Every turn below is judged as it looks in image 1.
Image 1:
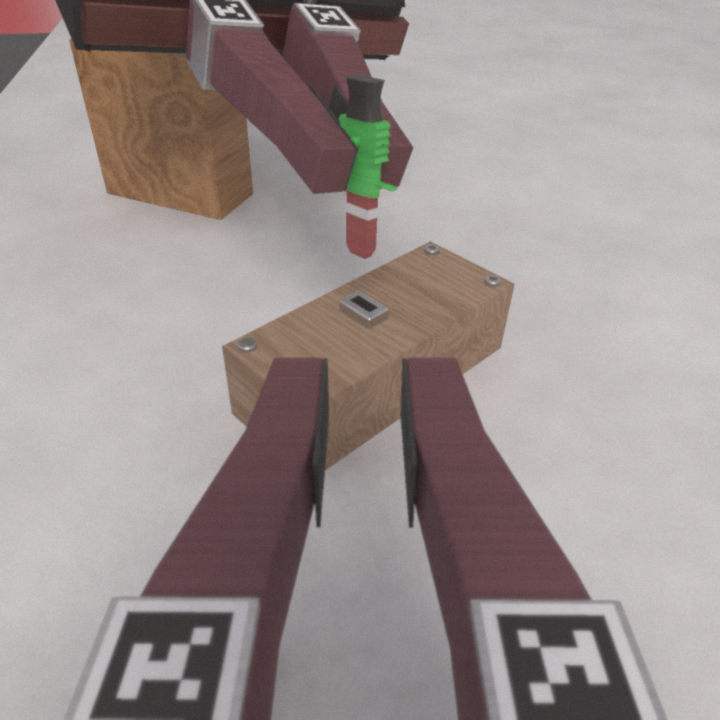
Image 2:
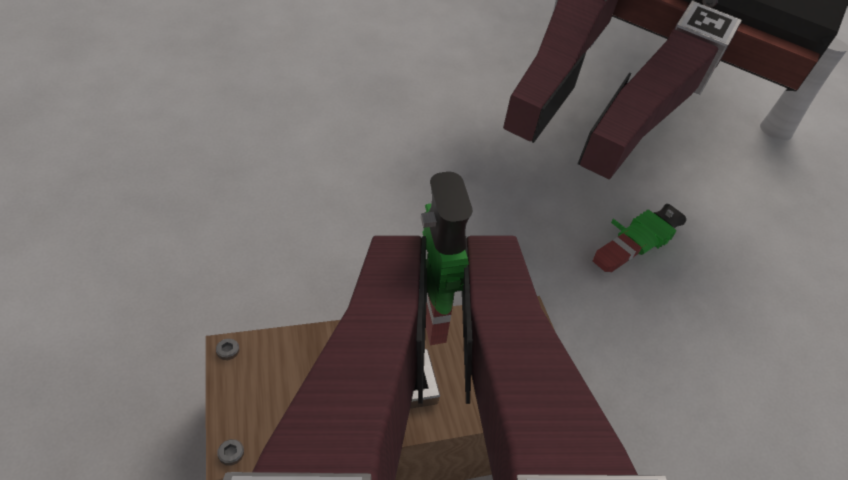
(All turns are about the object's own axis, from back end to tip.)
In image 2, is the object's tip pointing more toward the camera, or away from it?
away

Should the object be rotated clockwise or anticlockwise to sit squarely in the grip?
clockwise
